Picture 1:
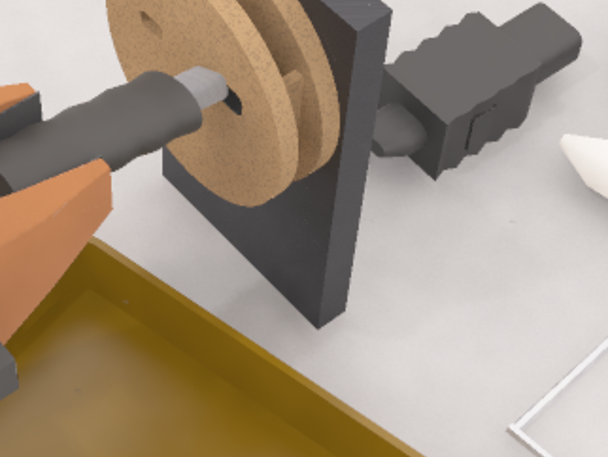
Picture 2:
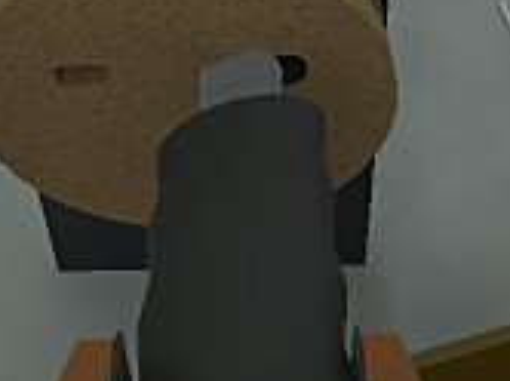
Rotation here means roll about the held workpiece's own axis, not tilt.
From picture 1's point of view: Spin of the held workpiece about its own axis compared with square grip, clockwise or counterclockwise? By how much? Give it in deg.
25° counterclockwise
